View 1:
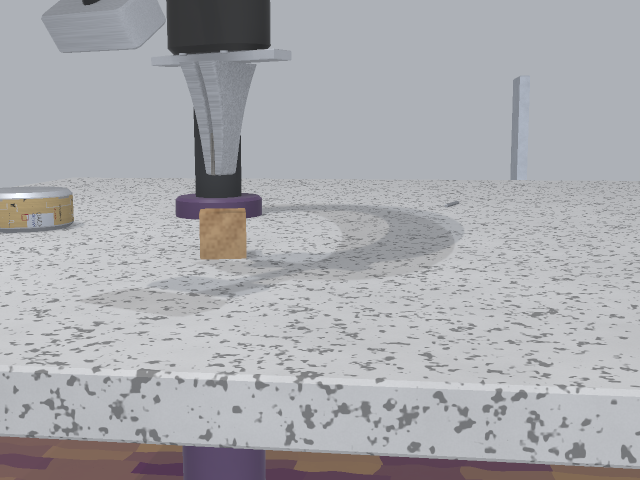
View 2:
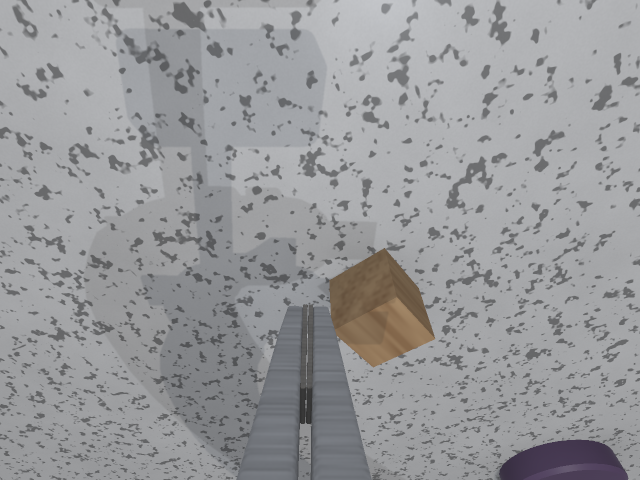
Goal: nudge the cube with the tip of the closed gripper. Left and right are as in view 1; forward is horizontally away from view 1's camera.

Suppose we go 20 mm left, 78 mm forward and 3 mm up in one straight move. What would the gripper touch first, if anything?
Nothing
